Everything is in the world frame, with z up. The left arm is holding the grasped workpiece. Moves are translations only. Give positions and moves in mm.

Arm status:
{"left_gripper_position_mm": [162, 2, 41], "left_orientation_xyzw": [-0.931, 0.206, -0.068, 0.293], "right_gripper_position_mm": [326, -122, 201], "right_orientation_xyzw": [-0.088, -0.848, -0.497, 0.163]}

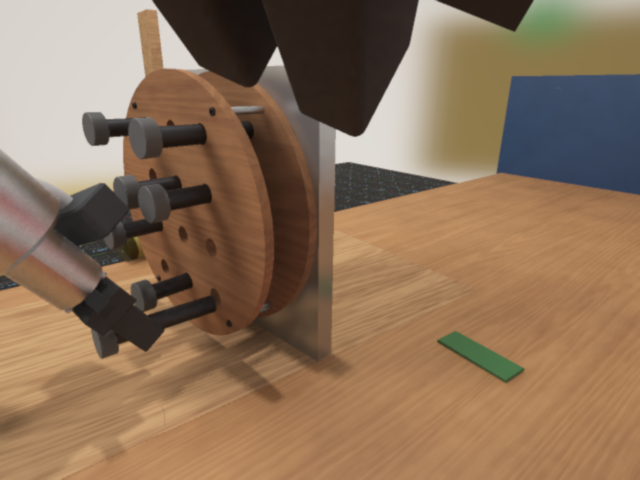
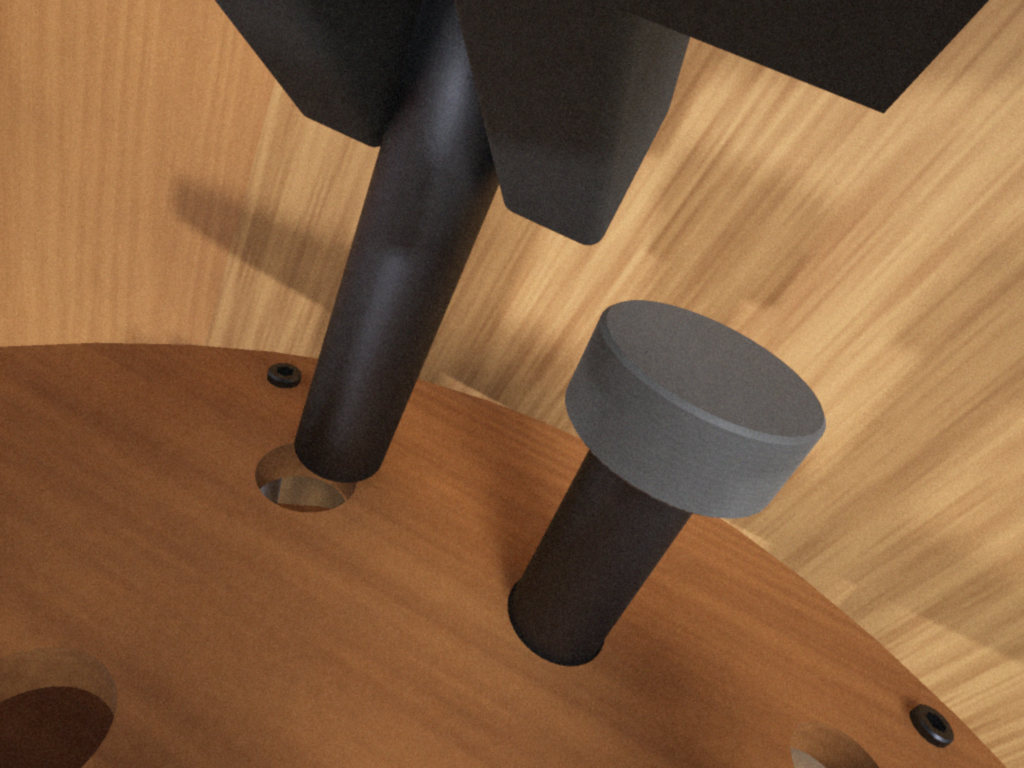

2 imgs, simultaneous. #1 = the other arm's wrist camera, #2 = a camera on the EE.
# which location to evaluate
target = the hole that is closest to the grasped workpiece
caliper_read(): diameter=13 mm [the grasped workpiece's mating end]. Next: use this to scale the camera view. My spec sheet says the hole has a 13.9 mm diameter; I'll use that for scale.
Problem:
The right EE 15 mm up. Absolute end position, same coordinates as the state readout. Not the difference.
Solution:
[326, -122, 216]
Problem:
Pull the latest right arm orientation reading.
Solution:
[-0.088, -0.848, -0.497, 0.163]
